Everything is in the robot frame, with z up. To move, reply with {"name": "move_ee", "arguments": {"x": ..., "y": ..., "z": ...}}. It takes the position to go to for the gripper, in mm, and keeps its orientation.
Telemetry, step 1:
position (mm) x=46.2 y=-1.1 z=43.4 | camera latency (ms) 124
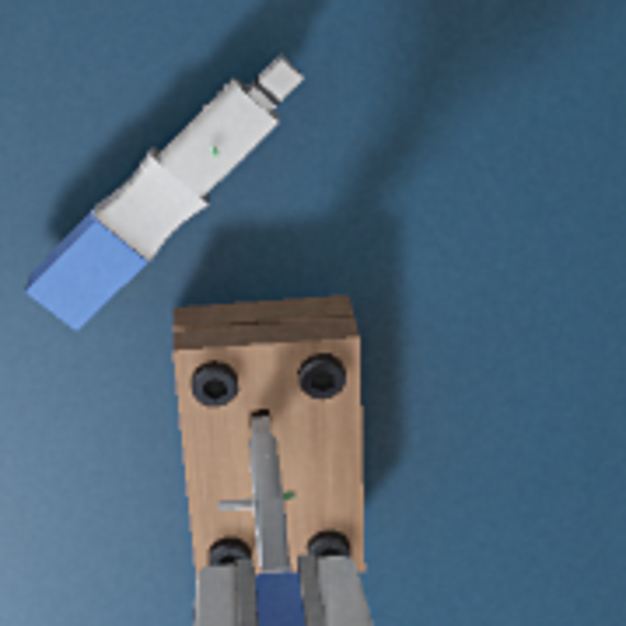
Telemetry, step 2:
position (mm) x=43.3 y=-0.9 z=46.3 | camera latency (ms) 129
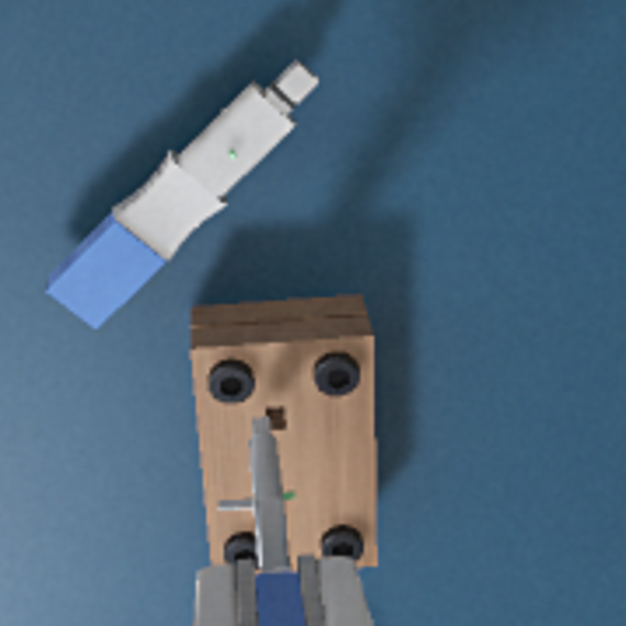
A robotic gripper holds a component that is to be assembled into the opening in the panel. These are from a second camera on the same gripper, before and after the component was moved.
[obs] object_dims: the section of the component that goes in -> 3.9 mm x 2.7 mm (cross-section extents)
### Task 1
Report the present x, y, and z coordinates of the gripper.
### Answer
x=43.3 y=-0.9 z=46.3

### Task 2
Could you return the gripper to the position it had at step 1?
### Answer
{"name": "move_ee", "arguments": {"x": 46.2, "y": -1.1, "z": 43.4}}
